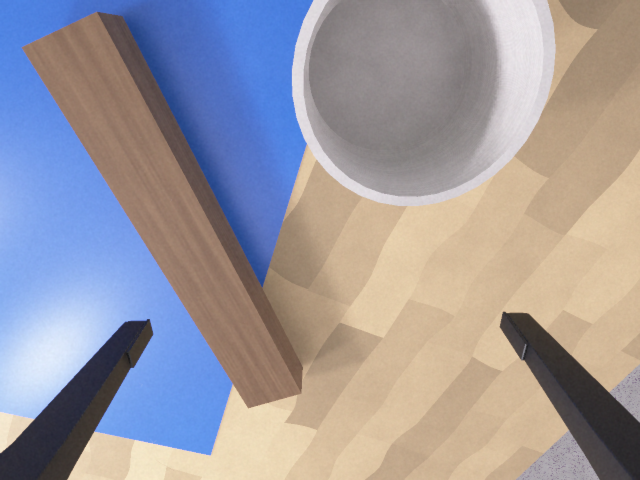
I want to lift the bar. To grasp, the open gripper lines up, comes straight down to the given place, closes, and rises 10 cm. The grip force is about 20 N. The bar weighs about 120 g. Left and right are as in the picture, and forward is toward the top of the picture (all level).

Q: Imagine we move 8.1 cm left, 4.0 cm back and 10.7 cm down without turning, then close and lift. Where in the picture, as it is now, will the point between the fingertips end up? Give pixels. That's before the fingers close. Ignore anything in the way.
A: (186, 265)

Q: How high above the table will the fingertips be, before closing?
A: 0.4 cm

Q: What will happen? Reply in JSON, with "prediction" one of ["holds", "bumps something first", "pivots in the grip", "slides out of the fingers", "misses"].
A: {"prediction": "holds"}

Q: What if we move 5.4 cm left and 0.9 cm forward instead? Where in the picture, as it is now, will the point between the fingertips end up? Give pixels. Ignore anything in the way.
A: (143, 297)

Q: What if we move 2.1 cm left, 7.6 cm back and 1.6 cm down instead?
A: (273, 445)
